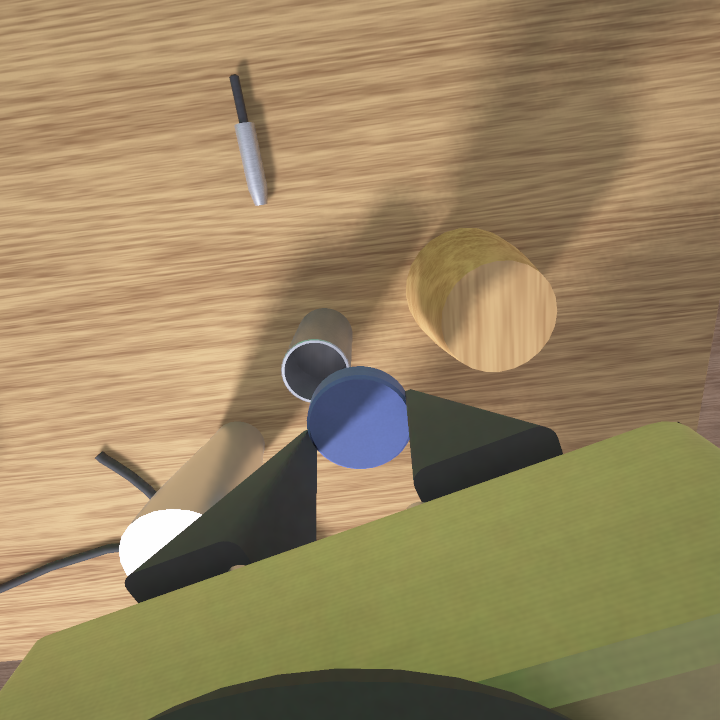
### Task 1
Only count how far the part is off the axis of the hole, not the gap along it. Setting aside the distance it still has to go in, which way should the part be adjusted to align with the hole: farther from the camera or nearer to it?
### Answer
Nearer
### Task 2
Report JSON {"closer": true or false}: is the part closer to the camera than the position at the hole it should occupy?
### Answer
{"closer": false}
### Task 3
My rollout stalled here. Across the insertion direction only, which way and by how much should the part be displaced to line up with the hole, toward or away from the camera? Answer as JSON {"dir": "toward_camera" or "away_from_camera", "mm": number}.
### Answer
{"dir": "toward_camera", "mm": 1.3}
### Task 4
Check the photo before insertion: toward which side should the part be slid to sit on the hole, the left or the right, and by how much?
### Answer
The left, 18.0 mm
